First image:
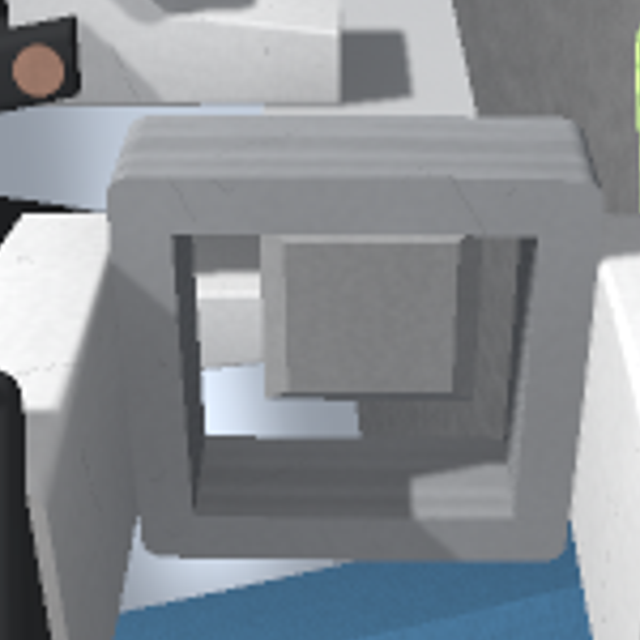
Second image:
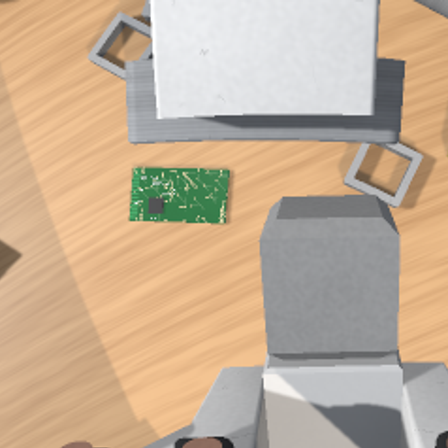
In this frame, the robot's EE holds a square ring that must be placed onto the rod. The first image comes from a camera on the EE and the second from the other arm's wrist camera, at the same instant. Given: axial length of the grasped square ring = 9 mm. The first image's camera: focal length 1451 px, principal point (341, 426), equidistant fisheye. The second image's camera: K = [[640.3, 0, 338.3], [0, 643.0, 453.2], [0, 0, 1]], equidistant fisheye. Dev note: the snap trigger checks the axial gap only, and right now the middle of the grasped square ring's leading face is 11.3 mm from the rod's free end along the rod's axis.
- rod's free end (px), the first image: (370, 319)
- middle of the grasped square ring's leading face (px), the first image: (355, 309)
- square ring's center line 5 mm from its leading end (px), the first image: (354, 349)
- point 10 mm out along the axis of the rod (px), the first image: (371, 386)
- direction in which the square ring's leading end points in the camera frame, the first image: [0.02, -0.59, 0.81]
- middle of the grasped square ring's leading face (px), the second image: (271, 125)
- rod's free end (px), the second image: (329, 205)
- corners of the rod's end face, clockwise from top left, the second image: (282, 197), (375, 194), (382, 217), (275, 219)
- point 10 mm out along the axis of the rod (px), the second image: (327, 132)
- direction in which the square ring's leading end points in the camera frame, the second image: [-0.04, 0.81, 0.58]
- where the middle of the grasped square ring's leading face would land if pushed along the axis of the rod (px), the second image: (276, 209)
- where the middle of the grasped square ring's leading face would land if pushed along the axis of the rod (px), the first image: (355, 238)

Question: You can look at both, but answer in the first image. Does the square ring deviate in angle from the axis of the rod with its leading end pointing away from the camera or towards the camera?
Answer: towards

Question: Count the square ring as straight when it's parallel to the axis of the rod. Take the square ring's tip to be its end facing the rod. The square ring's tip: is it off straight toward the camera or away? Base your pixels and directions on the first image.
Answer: Toward, by 3°.

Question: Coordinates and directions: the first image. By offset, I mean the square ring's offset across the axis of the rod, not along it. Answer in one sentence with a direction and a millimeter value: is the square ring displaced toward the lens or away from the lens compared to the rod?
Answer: It is displaced 7.0 mm toward the lens.

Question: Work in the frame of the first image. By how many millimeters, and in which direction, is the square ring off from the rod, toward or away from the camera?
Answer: 7.0 mm toward the camera

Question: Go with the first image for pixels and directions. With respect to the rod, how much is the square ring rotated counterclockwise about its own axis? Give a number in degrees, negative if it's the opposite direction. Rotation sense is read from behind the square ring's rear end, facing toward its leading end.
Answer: 0

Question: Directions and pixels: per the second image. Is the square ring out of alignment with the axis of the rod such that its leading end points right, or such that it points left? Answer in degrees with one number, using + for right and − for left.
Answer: -3

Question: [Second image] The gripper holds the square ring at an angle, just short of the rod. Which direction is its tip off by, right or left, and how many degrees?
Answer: Left, 3 degrees
